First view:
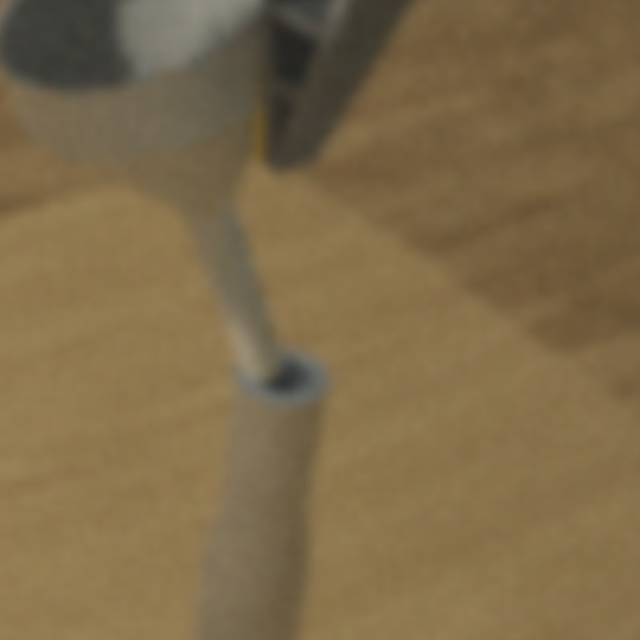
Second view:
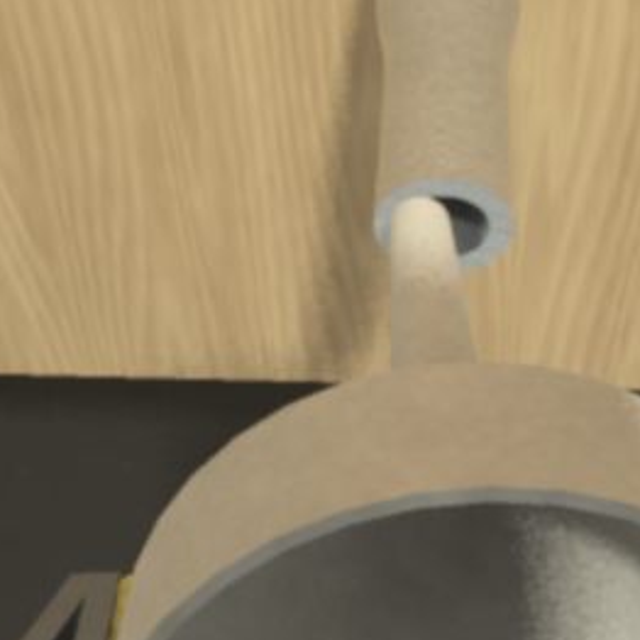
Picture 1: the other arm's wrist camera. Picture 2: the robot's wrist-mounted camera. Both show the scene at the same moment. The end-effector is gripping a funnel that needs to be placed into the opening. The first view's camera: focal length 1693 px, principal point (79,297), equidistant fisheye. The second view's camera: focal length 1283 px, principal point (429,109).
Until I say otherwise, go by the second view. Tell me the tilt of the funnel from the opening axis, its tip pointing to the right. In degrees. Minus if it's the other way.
-4
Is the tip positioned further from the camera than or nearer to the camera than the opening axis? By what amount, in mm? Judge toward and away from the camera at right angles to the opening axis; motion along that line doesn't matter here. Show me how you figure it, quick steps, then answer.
The second view: tip at (419,224), opening at (444,227)
The first view: tip at (263,366), opening at (281,374)
Let g be the gap along the axis, d the offset away from the second view's camera, and s the offset to the right in the second view
s ≈ -2.4 mm
In the second view it looks -0.2 mm out along the axis: 0.74 g + 0.67 d + 0.01 s = -0.2
In the first view it looks -2.7 mm across the axis (right is positive): 0.75 d - 0.66 s = -2.7
Solving: g = 4.9 mm, d = -5.7 mm
Answer: Nearer, 5.7 mm
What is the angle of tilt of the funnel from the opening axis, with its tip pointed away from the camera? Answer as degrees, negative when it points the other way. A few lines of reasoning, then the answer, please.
If it were straight, the funnel would be seen about 48° from end-on
It's seen about 26° from end-on
Its back end leans 48 - 26 = 22° nearer to the camera, so its tip points further from the camera
Answer: 22
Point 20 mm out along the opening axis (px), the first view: (296,258)
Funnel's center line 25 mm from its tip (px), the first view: (218,236)
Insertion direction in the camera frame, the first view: [-0.04, 0.84, 0.54]
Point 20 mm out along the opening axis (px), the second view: (440,395)
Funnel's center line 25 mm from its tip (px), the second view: (434,369)
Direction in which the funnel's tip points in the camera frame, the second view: [-0.05, -0.36, 0.93]
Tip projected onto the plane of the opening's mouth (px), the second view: (421,187)
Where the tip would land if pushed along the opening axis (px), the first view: (260,393)
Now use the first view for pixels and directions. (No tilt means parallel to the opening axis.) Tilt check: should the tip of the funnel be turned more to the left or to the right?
left
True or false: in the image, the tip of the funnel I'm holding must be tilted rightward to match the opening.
False
